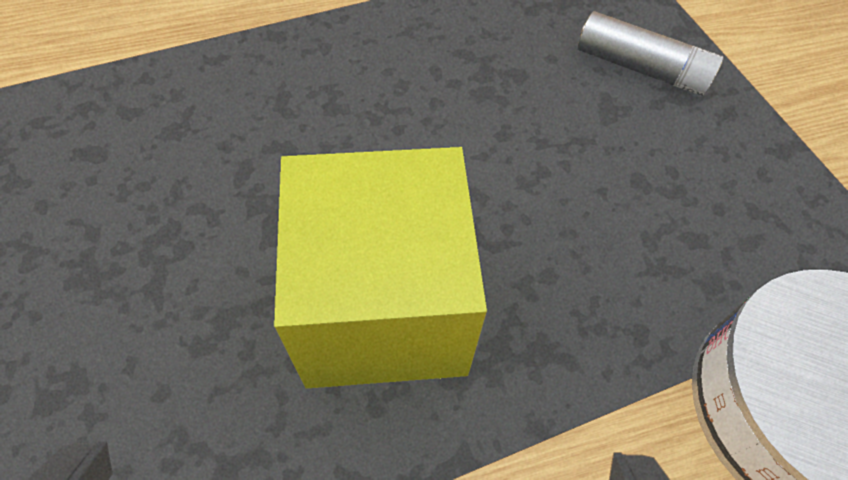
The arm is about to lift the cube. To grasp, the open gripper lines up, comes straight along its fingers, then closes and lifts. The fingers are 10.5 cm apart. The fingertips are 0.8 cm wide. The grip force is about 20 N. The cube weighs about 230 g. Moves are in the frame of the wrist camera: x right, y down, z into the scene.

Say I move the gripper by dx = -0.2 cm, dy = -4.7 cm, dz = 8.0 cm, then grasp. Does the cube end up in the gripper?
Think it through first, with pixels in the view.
Open fingertips: (228, 234) and (533, 242)
Their height above the table: 5.3 cm
Way in: clear.
The fingers overlap it by 2.2 cm from their tips.
Width at the pads: 6.5 cm
Once gripped, the pads press on it about 5° from head-on.
Weight: about 230 g
Center of mass: (380, 273)
The pads can hold that.
Answer: Yes.

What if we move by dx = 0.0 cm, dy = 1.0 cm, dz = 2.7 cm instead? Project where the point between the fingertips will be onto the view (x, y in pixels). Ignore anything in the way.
(372, 462)

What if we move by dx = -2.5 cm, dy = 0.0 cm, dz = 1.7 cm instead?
(266, 434)
